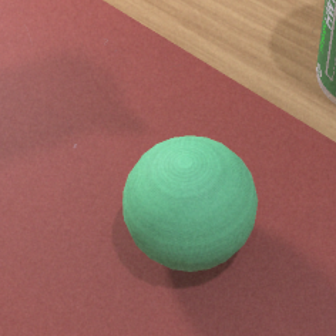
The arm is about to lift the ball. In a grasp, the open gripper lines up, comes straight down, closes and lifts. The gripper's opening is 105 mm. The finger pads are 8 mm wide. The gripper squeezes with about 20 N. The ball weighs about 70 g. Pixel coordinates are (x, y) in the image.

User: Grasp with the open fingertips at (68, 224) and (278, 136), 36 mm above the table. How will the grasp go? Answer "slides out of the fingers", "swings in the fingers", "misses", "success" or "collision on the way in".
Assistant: success
